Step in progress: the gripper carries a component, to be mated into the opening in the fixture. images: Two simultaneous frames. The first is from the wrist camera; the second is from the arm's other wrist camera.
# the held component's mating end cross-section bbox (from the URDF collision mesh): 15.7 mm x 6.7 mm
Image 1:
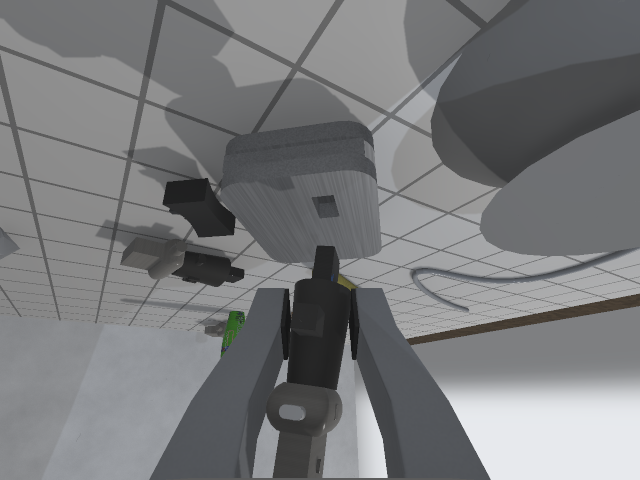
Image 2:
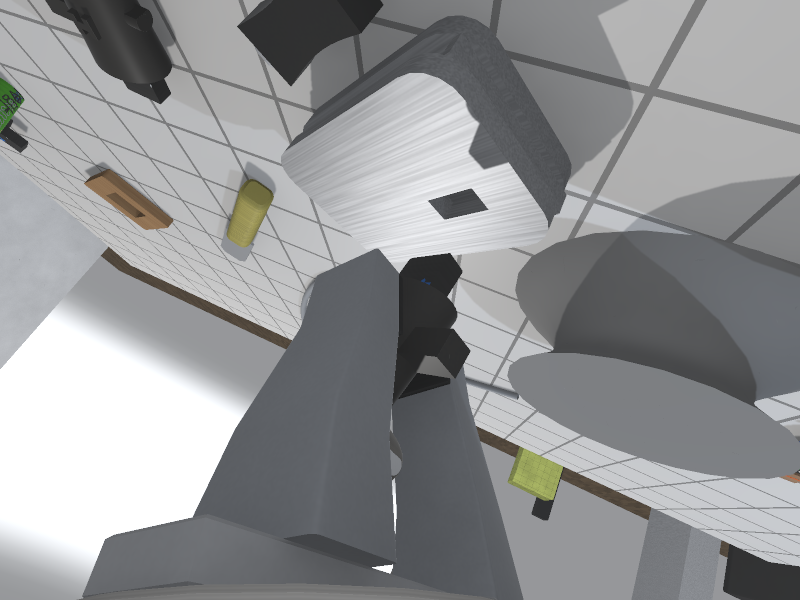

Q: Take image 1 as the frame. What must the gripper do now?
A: Tilt the component's rear end 8 degrees to the right, pivoting on its tip. Move the component 2.7 mm away from the viewer. Then push it straight in.
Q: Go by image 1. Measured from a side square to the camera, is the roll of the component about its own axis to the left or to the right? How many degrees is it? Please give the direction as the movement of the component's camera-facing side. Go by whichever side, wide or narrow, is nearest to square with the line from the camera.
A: 11 degrees left
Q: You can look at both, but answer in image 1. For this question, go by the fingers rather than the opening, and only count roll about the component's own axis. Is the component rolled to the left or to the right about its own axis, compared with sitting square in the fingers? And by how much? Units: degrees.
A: 10 degrees left
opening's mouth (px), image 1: (326, 207)
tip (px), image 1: (328, 253)
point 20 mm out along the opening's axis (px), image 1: (326, 252)
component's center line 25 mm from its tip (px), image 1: (320, 319)
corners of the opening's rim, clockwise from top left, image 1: (311, 197), (333, 194), (339, 216), (319, 218)
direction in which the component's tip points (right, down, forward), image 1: [0.13, -0.91, 0.40]
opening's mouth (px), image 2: (457, 205)
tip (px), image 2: (436, 263)
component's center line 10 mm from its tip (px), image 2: (418, 289)
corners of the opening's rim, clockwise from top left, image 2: (427, 200), (471, 188), (488, 209), (444, 219)
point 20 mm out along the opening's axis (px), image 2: (429, 257)
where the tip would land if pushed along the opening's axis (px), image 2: (465, 206)
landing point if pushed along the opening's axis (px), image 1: (327, 204)
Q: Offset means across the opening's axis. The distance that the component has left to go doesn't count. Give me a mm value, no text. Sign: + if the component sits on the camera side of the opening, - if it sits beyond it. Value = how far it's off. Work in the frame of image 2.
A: 1.4
